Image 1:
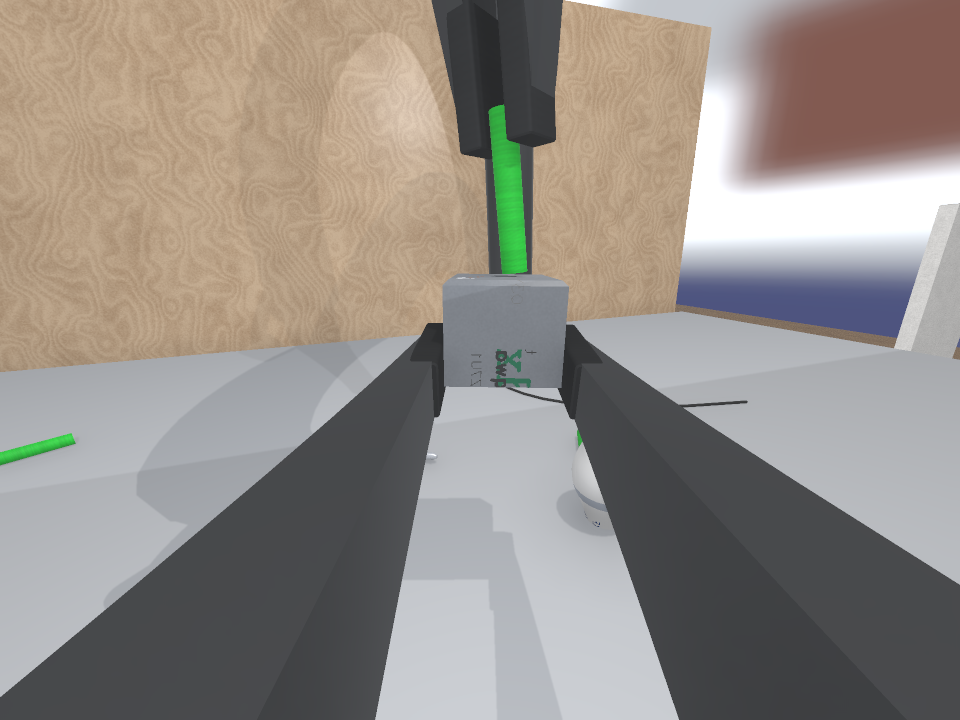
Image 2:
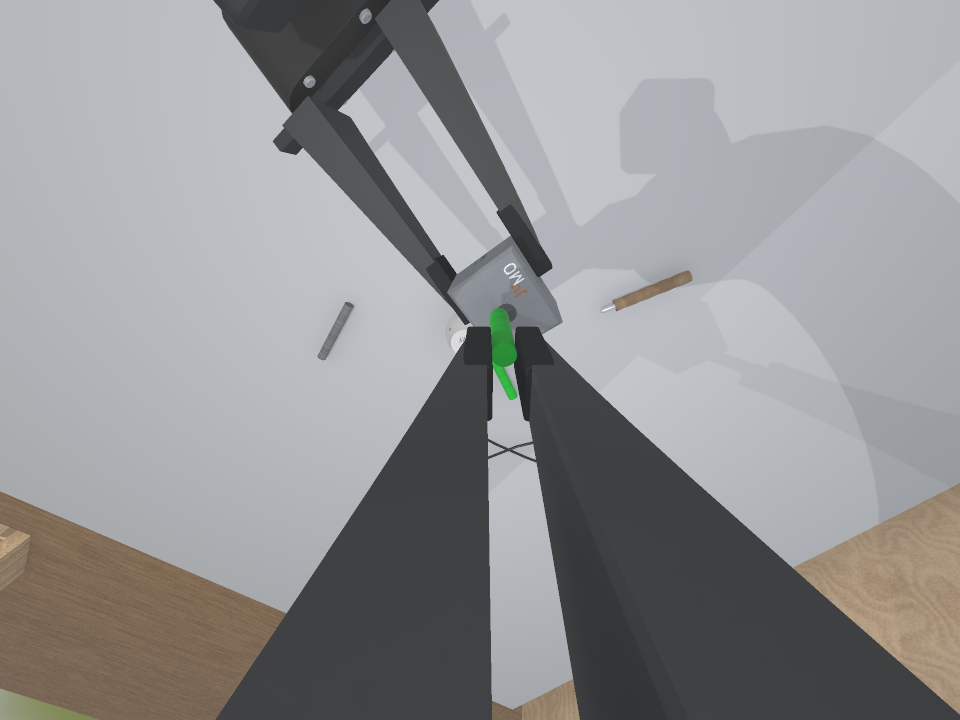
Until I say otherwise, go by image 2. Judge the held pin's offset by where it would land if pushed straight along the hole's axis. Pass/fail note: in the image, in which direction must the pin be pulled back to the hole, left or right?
Right
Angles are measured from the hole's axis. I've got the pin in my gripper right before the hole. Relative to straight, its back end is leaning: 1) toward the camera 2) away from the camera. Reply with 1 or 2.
1
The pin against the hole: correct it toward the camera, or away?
toward the camera
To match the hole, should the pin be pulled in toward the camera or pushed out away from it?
Pulled in
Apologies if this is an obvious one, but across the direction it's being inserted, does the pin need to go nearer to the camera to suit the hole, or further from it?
nearer
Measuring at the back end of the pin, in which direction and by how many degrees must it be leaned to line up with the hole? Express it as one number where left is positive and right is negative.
+4°
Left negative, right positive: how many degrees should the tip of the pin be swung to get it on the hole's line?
4°
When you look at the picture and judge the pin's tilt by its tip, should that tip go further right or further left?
The tip should go further right.
